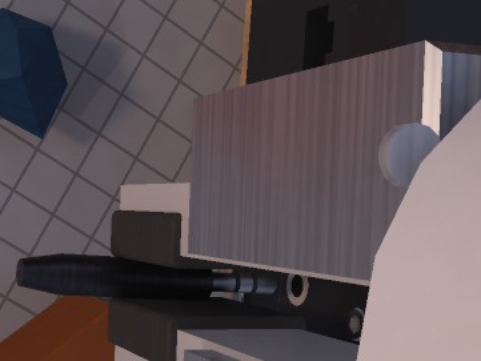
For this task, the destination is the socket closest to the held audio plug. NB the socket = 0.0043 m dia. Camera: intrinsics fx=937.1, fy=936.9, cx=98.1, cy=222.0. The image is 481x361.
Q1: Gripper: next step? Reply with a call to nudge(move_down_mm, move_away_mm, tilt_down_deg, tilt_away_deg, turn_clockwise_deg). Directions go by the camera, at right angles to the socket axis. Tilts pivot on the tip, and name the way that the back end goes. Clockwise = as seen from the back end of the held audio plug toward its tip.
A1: nudge(0.0, 0.0, 0, 0, 0)
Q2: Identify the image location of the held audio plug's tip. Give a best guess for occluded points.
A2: [273, 284]
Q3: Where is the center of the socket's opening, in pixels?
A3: [297, 285]
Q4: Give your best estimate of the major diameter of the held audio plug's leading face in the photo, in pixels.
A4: 13
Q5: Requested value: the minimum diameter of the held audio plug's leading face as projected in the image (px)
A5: 7
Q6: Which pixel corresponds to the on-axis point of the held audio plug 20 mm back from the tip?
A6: [173, 279]
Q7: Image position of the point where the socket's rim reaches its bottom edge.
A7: [296, 297]
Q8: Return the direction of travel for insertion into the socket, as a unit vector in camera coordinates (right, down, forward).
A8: [0.94, 0.07, 0.34]
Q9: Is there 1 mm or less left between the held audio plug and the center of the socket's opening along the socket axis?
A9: No
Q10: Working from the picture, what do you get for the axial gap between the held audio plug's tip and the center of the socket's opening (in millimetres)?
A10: 5.0
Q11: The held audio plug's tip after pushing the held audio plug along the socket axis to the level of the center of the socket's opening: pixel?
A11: [297, 285]
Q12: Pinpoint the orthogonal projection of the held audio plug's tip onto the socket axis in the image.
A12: [273, 284]
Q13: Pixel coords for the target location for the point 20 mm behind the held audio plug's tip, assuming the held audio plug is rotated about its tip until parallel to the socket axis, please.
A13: [173, 279]
